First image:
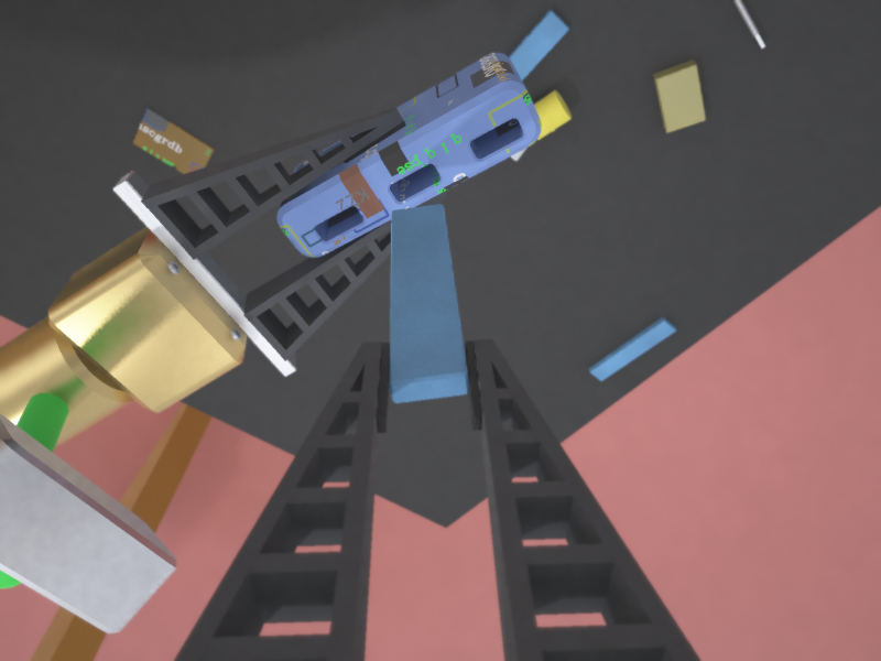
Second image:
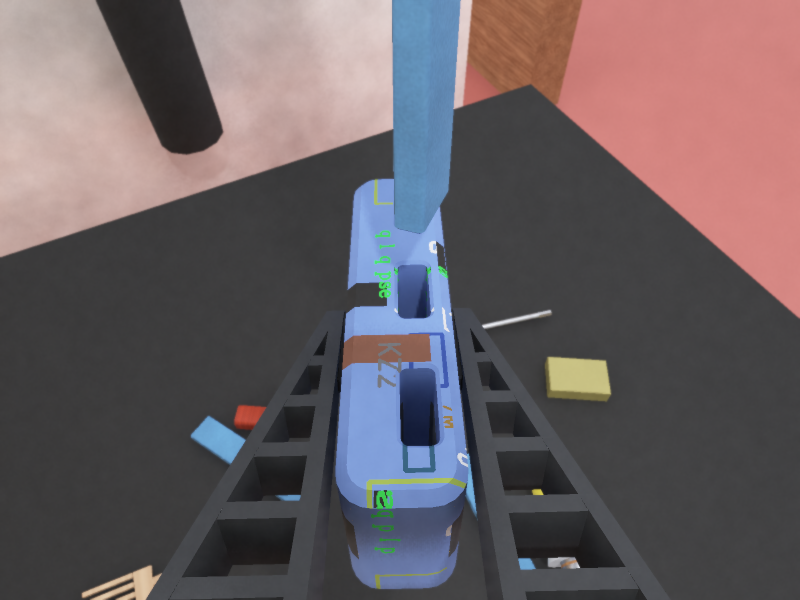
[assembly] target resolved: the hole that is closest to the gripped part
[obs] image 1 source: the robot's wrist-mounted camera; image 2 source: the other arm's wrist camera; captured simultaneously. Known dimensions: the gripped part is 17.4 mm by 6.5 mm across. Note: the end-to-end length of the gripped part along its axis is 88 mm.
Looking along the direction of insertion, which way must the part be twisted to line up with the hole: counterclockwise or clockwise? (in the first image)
counterclockwise
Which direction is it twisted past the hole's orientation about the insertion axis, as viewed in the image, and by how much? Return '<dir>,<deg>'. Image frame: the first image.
clockwise,22
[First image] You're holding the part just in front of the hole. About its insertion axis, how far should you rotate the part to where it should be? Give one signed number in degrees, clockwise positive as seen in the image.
-22°
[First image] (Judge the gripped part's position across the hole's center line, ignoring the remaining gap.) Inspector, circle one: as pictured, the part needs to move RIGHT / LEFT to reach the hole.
Left
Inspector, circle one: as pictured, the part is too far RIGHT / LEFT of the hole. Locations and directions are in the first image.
Right
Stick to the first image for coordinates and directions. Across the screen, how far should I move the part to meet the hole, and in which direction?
1.0 mm to the left
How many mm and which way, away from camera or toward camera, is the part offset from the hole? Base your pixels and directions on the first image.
1.5 mm away from the camera.
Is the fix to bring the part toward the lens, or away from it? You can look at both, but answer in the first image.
Toward the lens, 1.5 mm.
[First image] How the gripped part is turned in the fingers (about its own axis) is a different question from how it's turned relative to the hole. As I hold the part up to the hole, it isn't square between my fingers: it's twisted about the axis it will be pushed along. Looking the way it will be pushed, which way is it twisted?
Counterclockwise
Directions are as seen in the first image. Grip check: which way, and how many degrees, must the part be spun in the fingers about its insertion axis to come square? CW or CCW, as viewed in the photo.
CW 7°
